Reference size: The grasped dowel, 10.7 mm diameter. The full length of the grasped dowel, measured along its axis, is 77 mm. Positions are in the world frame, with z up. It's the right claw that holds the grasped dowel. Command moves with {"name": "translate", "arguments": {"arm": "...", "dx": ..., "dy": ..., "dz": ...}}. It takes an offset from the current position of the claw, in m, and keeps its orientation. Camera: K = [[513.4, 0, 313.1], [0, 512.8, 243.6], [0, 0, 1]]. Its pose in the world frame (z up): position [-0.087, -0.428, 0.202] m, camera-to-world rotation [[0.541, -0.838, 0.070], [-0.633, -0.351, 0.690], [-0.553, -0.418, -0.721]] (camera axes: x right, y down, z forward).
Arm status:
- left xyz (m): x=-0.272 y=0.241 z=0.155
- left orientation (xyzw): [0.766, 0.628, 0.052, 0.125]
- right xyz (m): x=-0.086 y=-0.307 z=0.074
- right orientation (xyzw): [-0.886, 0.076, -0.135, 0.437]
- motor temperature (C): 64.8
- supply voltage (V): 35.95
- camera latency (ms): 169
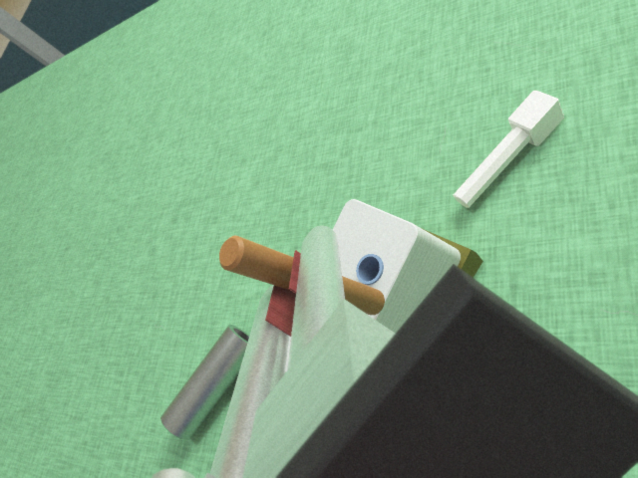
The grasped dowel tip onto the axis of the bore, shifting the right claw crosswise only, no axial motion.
{"name": "translate", "arguments": {"arm": "right", "dx": 0.010, "dy": 0.015, "dz": 0.002}}
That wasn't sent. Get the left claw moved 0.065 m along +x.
{"name": "translate", "arguments": {"arm": "left", "dx": 0.065, "dy": 0.000, "dz": 0.000}}
